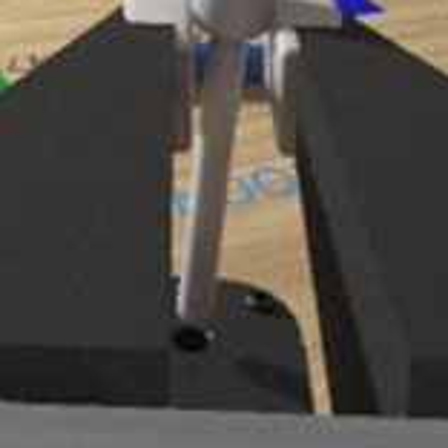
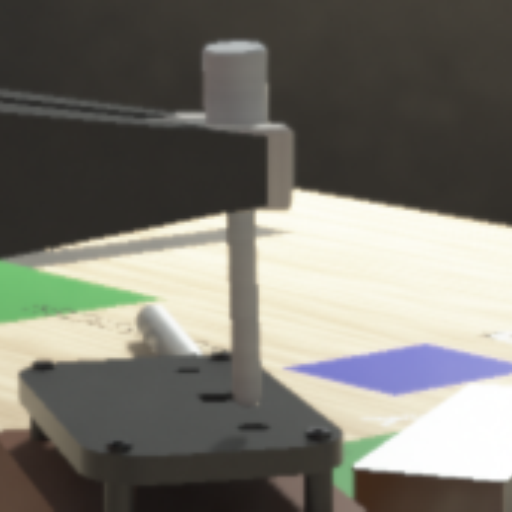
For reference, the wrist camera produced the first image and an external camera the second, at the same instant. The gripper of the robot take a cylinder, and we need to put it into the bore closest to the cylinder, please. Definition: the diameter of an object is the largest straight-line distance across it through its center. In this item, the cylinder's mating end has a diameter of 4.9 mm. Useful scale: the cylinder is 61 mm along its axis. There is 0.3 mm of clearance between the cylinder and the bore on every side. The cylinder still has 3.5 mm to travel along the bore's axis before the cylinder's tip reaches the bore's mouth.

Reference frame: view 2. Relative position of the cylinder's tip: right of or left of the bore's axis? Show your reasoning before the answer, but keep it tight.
Tip at (248, 407), bore at (253, 427)
Gap along the axis ≈ 3.5 mm
Pushed straight in, it lands at (248, 427)
Its miss has a component of 4.8 px left
Scale that way ≈ 6.0 px/mm
Offset = 4.8 / 6.0 = 0.8 mm
So: Left
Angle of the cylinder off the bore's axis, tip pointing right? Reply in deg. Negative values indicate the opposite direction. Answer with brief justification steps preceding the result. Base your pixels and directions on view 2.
Tip at (248, 407)
50 mm back along its center line: (236, 112)
If it were straight, that would be at (246, 109)
The difference has a component of 9.9 px left
At about 6.04 px/mm, that's 9.9 / 6.04 = 1.6 mm
Its top leans asin(1.6 / 50) = 2° that way, so its tip points right
So: 2
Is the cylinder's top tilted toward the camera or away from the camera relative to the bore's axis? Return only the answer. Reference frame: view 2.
Toward
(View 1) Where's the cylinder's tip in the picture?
(193, 321)
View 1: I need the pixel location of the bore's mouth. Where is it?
(191, 339)
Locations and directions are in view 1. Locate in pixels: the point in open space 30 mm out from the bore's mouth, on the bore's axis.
(200, 143)
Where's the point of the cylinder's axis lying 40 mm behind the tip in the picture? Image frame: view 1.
(225, 62)
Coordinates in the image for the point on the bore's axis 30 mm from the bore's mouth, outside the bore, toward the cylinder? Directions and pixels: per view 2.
(252, 248)
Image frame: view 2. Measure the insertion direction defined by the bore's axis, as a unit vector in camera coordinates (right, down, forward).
[0.01, 1.00, 0.02]
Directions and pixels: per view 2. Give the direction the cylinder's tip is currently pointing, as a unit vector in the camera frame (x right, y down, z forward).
[0.04, 0.99, 0.09]
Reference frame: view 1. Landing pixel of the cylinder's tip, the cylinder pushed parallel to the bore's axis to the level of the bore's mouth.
(192, 343)
